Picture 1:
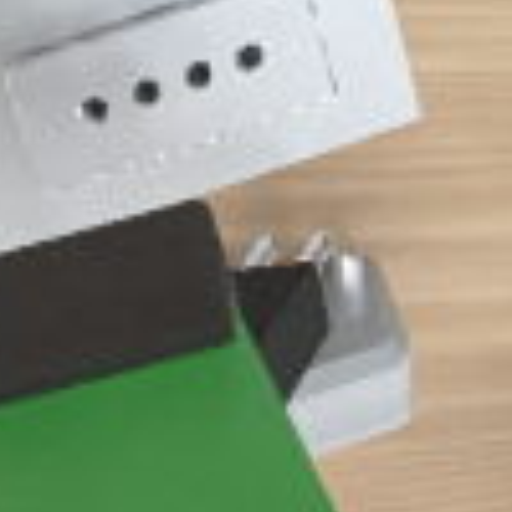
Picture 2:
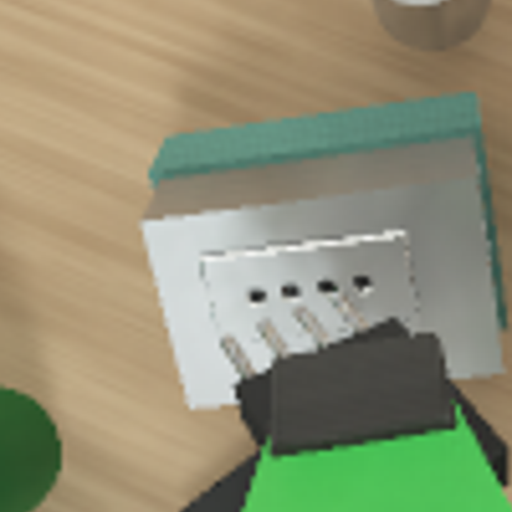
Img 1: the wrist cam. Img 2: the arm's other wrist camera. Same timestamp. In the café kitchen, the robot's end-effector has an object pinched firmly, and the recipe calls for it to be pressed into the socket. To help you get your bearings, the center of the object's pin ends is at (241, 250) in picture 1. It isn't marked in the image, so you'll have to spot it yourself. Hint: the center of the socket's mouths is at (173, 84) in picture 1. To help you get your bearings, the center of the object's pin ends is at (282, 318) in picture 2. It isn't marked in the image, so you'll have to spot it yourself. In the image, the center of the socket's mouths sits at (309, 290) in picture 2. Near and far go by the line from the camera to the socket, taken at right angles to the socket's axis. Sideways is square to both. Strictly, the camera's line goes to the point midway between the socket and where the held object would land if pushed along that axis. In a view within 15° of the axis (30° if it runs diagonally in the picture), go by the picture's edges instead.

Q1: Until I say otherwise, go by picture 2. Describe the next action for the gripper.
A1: Swing the object's back end 29.5° to the left, pivoting on its tip. Move the object 2.9 mm to the right and 6.6 mm further from the camera. Then guide it straight in.
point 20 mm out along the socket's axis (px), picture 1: (213, 182)
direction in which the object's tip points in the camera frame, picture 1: [0.43, -0.28, 0.86]
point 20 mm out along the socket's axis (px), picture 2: (297, 365)
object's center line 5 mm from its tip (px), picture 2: (298, 340)
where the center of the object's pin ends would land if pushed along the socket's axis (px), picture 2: (296, 247)
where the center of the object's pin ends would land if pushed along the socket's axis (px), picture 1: (199, 146)
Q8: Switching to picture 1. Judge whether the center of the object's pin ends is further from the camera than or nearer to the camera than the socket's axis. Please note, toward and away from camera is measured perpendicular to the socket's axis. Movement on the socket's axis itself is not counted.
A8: further
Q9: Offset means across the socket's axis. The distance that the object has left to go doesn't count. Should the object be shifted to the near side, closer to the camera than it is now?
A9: Yes
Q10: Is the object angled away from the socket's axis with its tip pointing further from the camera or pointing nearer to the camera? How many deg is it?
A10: further, 14.0°
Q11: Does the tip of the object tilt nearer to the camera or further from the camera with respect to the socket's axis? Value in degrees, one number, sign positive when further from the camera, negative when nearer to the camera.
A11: 14.0
